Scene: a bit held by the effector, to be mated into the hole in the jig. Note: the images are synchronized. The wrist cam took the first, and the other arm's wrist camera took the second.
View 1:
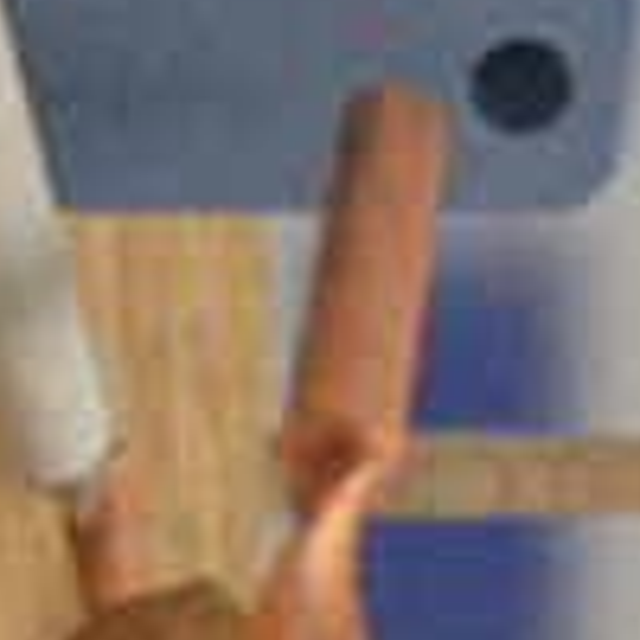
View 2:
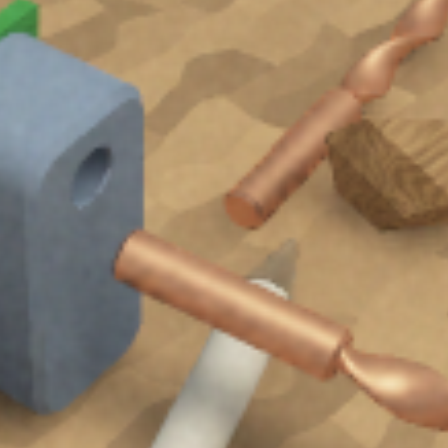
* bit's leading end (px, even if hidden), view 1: (394, 119)
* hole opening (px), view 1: (518, 89)
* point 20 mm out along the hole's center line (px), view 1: (535, 202)
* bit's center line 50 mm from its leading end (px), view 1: (323, 547)
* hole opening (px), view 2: (92, 176)
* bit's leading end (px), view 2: (123, 251)
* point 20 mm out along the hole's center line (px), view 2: (185, 224)
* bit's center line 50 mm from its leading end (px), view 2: (385, 378)
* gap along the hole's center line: 7.6 mm
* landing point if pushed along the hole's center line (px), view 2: (89, 233)
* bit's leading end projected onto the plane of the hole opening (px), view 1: (392, 78)

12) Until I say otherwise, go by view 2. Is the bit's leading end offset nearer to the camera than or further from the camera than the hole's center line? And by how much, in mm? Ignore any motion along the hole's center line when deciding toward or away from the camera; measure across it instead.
further, 9.0 mm

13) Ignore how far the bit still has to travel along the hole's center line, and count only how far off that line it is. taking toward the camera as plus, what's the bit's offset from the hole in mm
-9.0 mm

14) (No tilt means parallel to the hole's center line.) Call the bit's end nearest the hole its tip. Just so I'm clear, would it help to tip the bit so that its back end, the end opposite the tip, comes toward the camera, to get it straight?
Yes
